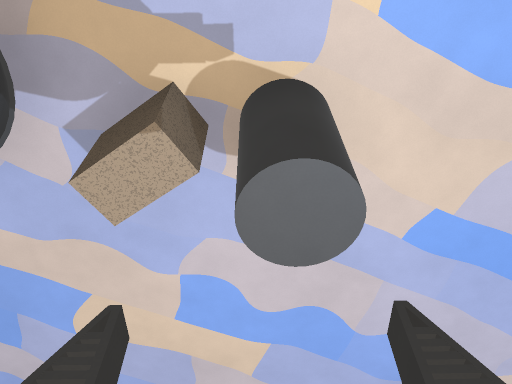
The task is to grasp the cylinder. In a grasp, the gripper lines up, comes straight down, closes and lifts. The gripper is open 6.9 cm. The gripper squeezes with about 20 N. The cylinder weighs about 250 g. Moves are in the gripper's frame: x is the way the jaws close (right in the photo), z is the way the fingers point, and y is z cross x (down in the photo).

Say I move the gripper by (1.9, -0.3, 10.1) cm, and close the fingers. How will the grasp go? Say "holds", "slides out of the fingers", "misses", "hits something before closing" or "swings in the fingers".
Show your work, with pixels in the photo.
Open fingertips: (220, 142) and (374, 139)
Their height above the table: 8.7 cm
Way in: clear.
The fingers overlap it by 1.8 cm from their tips.
They meet a corner or a slope.
That's too steep for friction to hold.
Answer: slides out of the fingers
